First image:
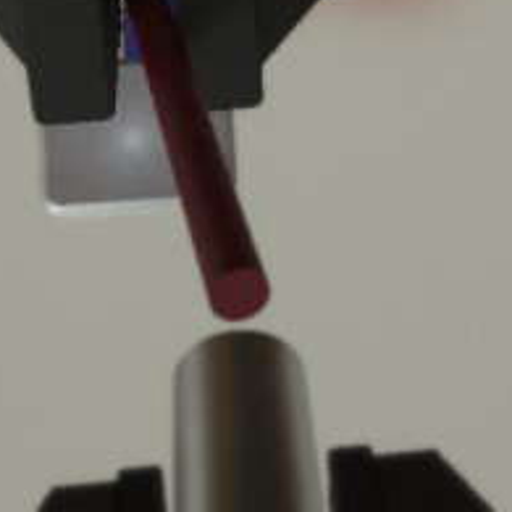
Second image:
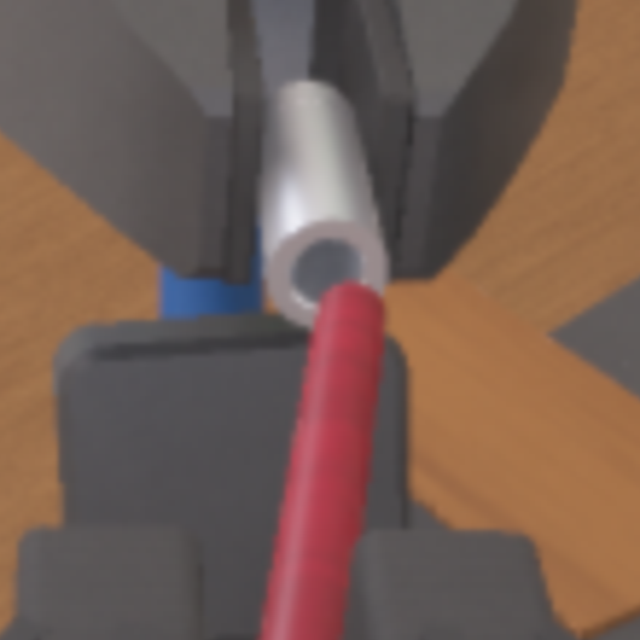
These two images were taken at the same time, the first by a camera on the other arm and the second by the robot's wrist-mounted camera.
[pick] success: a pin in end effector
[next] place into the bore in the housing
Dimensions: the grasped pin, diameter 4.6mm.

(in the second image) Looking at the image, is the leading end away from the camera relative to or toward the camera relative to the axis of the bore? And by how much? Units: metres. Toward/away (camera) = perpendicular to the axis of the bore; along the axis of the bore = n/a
Toward, 0.0024 m

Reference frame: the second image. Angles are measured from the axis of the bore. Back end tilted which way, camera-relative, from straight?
Toward the camera.

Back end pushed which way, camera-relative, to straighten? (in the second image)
Away from the camera.

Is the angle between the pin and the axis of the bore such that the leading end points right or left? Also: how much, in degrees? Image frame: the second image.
Right, 8 deg

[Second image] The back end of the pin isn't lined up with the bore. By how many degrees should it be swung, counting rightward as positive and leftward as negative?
+8°
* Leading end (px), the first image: (239, 295)
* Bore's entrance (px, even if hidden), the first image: (239, 382)
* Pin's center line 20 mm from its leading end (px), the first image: (192, 144)
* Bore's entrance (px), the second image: (327, 275)
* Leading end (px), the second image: (351, 315)
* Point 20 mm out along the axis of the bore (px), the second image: (352, 424)
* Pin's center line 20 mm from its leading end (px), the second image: (328, 473)
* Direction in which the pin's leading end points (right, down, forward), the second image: [0.18, -0.63, 0.75]
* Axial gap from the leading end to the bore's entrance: 0.0106 m
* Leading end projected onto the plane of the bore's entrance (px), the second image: (337, 241)
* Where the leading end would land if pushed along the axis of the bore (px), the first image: (249, 412)

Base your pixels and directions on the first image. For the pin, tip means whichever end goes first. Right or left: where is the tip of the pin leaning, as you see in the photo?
right

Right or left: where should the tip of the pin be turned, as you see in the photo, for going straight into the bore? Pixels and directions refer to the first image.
left
